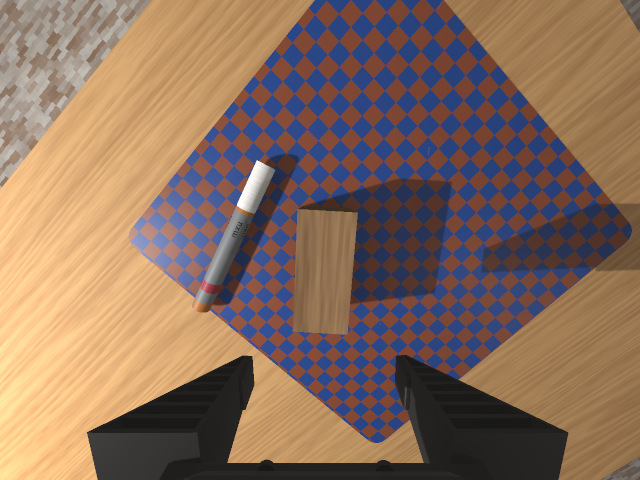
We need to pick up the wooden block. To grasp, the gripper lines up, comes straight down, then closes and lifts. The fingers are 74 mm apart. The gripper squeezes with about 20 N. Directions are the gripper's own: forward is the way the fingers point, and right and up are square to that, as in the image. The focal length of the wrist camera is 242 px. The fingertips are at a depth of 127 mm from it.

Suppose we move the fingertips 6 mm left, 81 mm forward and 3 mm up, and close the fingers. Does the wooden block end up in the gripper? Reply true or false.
true

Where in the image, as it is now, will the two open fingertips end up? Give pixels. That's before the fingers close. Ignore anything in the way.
(272, 299) and (359, 298)

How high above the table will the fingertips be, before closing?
19 mm

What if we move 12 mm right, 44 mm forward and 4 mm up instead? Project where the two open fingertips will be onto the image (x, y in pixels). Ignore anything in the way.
(287, 320) and (393, 319)

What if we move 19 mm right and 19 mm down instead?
(290, 402) and (428, 401)
